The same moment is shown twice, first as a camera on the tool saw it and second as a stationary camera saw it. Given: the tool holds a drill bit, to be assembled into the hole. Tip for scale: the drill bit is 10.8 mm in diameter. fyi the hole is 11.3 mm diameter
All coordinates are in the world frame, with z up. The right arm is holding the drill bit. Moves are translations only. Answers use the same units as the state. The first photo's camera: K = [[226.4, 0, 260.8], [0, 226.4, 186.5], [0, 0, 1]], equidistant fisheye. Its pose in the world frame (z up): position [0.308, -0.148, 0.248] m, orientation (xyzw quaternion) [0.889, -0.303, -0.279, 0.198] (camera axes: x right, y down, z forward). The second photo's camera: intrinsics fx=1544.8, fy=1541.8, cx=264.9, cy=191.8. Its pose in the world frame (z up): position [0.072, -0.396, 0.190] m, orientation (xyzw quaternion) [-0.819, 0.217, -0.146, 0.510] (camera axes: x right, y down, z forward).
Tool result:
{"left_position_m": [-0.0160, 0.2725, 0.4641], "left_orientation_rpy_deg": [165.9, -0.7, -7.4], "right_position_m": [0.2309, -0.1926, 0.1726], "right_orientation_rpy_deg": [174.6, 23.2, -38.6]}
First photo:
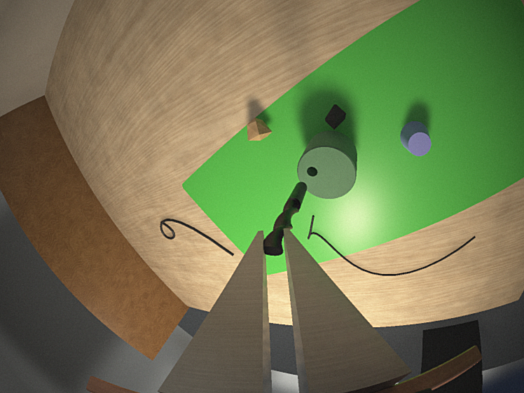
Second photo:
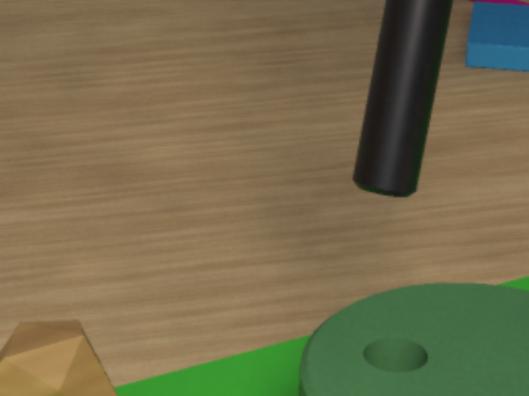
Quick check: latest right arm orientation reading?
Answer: [174.6, 23.2, -38.6]
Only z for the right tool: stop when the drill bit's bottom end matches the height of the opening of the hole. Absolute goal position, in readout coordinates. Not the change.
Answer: [0.2309, -0.1926, 0.1414]
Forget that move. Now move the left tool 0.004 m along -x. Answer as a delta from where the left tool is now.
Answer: [-0.0040, 0.0000, 0.0000]
